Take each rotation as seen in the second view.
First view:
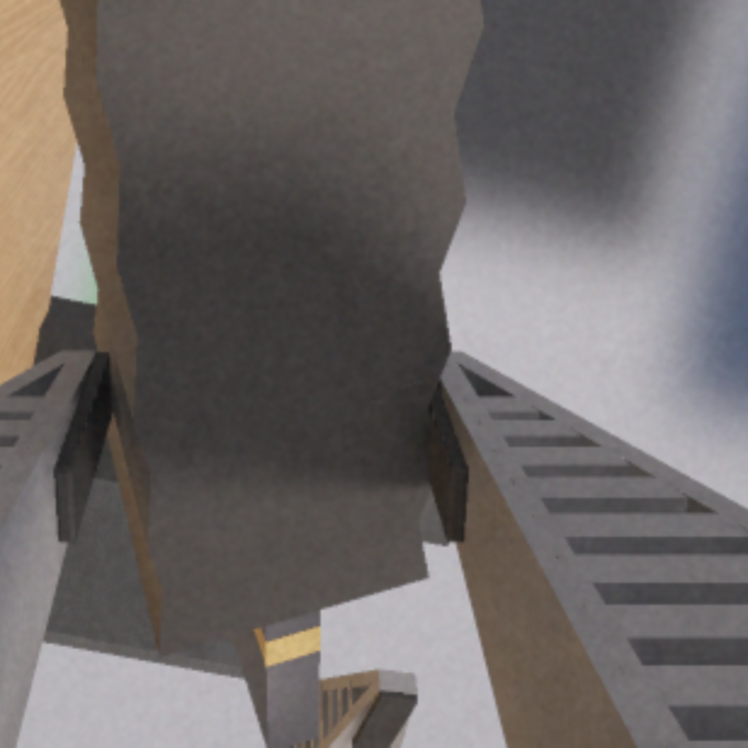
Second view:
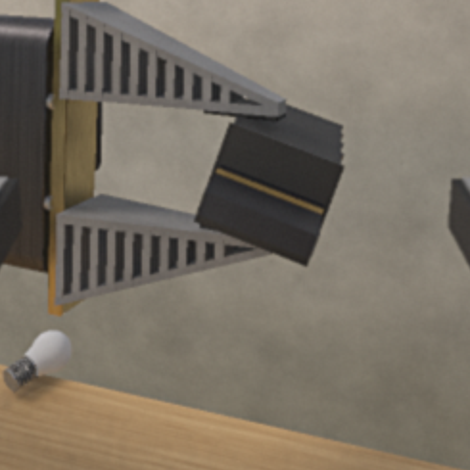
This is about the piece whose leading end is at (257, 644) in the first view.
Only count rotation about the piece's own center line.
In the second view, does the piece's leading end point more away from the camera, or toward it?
Toward
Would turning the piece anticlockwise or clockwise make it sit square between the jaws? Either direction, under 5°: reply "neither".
Anticlockwise
